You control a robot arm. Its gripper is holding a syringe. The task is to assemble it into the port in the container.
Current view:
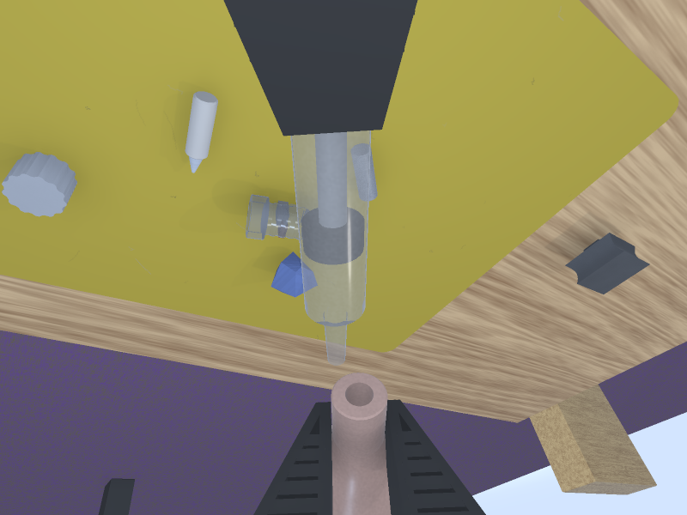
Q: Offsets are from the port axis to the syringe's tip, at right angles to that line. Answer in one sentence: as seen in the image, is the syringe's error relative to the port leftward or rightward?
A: Its error is leftward.
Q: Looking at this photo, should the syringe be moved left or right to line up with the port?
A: It should be moved right.
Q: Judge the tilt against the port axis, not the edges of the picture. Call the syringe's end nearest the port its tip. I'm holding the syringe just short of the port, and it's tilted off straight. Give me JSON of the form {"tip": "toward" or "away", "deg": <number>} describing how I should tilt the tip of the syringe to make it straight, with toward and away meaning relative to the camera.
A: {"tip": "toward", "deg": 2}
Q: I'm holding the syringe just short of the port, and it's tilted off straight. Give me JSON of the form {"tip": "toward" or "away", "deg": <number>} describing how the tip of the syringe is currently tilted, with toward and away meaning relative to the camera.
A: {"tip": "away", "deg": 2}
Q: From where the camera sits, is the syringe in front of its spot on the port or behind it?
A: behind
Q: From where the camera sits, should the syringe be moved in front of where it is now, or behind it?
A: in front
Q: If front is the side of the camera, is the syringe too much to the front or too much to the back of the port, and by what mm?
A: Too much to the back, 5.1 mm.
